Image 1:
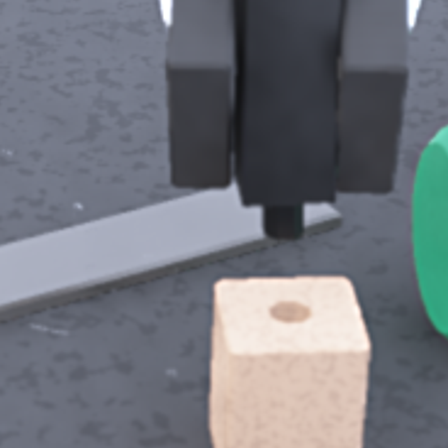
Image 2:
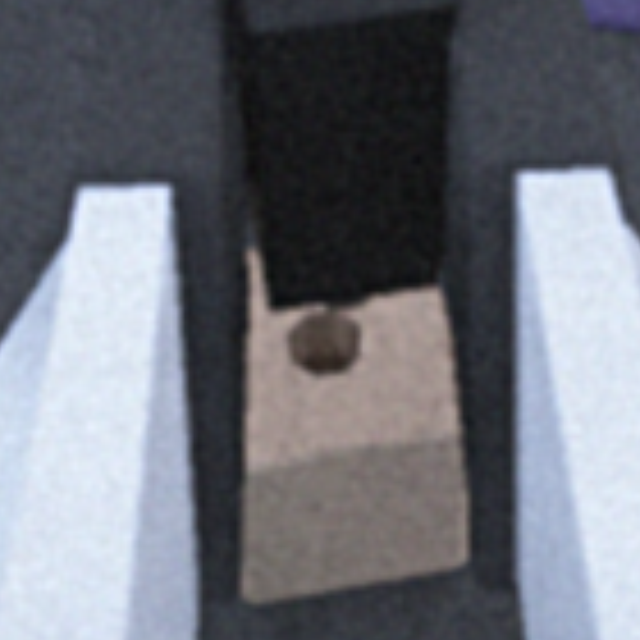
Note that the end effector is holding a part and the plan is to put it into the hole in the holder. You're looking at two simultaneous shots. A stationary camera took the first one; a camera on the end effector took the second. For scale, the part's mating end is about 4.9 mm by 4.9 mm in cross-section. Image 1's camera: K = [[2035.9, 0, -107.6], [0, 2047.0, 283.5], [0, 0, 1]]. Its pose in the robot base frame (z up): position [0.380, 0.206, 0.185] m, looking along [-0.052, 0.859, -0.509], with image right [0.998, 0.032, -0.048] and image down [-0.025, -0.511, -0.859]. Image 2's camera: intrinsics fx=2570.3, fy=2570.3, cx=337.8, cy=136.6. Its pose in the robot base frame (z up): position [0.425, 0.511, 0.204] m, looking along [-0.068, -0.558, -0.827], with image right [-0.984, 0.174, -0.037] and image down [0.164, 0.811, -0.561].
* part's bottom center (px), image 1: (282, 231)
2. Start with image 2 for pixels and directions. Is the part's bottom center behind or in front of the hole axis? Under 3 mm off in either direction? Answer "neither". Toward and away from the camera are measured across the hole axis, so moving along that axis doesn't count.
neither
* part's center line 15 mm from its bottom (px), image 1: (284, 118)
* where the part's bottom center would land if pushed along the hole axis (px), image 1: (278, 305)
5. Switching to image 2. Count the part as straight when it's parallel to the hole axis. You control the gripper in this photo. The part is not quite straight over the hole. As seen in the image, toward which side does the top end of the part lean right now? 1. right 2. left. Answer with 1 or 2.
1
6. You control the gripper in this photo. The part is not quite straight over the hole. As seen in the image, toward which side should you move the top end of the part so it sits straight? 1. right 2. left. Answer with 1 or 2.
2
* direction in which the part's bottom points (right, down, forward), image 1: [0.08, 0.87, 0.48]
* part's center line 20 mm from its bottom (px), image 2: (340, 109)
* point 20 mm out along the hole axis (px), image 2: (312, 184)
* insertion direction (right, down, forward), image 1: [0.05, 0.86, 0.51]
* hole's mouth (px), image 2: (325, 343)
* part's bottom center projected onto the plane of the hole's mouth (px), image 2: (347, 359)
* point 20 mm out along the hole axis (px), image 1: (298, 168)
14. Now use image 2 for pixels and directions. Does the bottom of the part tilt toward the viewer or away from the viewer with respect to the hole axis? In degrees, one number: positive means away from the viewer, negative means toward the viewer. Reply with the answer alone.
+1.3
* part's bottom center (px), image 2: (341, 280)
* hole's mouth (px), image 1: (290, 312)
